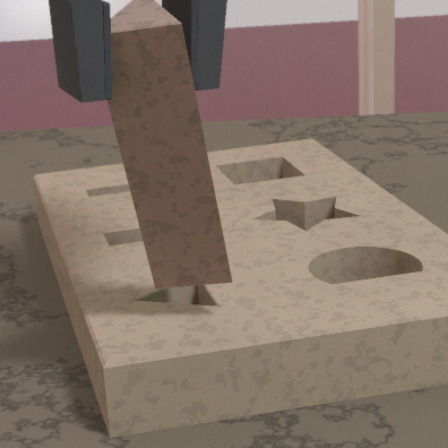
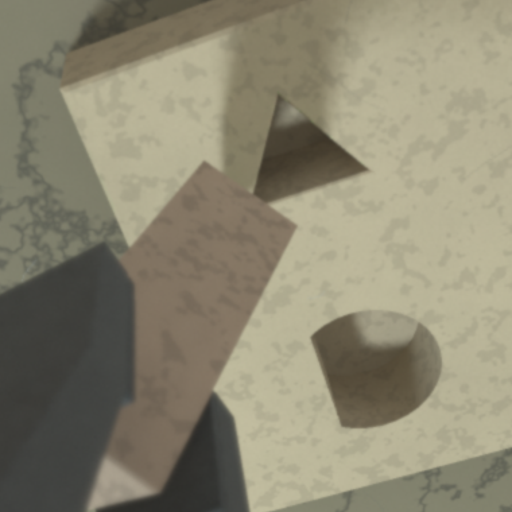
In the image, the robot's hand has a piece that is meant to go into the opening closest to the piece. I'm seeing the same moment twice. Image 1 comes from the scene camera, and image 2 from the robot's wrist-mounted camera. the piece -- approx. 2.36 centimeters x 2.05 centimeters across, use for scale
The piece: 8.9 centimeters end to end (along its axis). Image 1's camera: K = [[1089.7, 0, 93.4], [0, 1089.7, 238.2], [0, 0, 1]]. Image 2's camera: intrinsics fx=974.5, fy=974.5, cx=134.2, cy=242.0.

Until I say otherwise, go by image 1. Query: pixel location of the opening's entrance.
(183, 292)
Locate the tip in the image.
(195, 271)
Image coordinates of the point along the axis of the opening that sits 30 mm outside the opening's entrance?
(177, 205)
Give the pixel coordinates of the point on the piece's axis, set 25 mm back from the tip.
(181, 208)
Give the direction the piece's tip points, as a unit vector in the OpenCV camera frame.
[0.22, 0.76, 0.62]
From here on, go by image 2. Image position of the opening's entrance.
(299, 159)
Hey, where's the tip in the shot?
(234, 215)
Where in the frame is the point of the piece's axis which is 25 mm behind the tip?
(200, 266)
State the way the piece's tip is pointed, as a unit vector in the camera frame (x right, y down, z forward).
[0.34, -0.41, 0.85]
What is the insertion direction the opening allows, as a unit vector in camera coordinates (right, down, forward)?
[0.00, -0.50, 0.87]
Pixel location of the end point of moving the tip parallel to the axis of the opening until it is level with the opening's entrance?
(229, 186)
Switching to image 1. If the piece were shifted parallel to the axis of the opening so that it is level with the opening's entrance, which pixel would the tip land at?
(197, 312)
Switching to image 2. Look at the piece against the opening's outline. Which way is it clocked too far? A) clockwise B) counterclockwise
B
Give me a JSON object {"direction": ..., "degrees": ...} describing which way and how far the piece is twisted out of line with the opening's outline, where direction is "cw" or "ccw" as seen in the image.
{"direction": "ccw", "degrees": 10.4}
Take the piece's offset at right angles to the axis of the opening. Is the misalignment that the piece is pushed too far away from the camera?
Yes
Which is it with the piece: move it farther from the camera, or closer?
Move it closer to the camera, 2.0 mm.
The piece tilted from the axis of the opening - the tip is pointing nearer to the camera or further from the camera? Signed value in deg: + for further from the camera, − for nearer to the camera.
9.9
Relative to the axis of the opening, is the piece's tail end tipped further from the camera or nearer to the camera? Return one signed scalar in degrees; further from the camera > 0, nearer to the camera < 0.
-9.9
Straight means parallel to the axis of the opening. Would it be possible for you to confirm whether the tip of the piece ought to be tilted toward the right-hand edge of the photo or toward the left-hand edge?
It ought to be tilted toward the left-hand edge.
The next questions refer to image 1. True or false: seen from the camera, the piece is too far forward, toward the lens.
True
